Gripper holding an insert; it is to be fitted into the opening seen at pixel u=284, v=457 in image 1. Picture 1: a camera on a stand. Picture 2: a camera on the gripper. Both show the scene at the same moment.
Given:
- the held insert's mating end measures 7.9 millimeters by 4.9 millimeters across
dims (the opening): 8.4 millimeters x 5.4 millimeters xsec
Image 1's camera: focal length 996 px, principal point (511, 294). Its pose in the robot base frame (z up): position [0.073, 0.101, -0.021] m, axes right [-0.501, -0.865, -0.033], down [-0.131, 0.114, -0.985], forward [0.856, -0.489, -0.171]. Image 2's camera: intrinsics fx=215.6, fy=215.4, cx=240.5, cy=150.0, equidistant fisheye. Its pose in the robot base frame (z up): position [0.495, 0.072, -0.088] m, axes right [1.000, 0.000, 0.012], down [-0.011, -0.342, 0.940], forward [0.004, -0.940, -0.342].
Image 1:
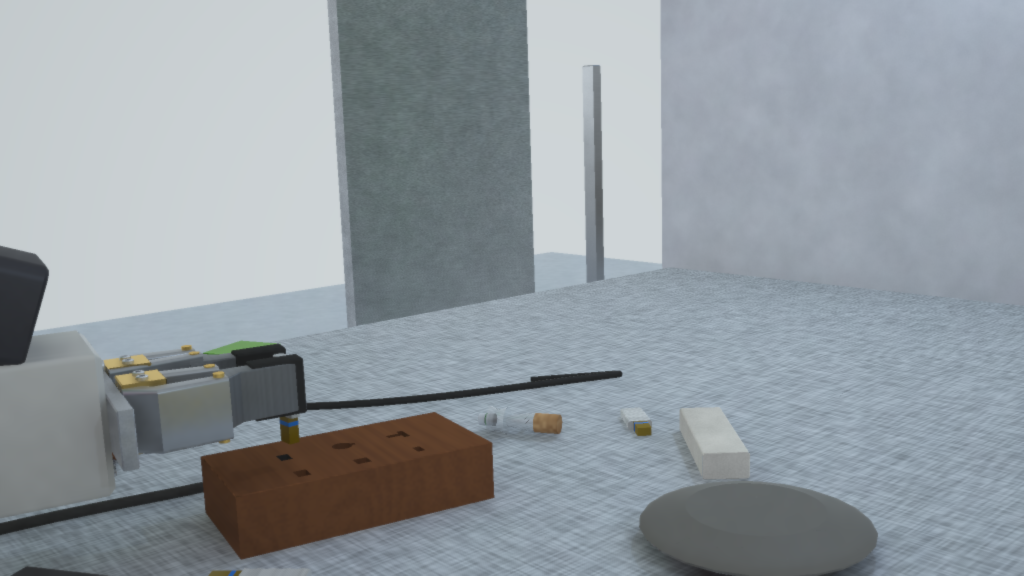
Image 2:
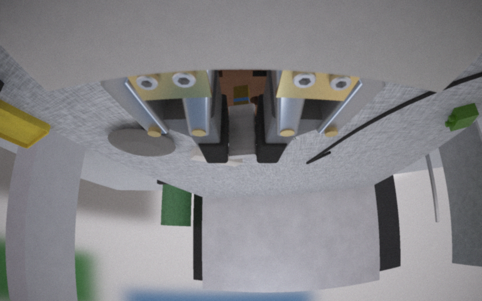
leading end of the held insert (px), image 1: (290, 441)
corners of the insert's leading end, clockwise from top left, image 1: (281, 441), (290, 438), (299, 442), (290, 444)
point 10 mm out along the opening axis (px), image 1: (282, 436)
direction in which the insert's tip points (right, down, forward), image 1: [0.03, 0.98, 0.17]
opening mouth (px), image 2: (259, 73)
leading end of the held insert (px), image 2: (241, 88)
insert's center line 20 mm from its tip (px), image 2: (242, 120)
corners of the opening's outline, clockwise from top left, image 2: (252, 70), (267, 70), (266, 76), (252, 76)
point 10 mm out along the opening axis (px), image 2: (261, 87)
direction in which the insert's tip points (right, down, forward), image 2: [-0.01, -0.94, 0.34]
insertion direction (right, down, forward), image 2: [-0.01, -0.94, 0.34]
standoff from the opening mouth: 10.4 mm
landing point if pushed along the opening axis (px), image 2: (241, 73)
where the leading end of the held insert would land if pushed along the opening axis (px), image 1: (292, 463)

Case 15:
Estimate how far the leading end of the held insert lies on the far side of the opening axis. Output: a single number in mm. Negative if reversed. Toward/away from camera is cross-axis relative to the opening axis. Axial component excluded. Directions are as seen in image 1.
-10.1

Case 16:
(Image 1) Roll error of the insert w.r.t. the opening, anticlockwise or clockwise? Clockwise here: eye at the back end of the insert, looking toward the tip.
anticlockwise
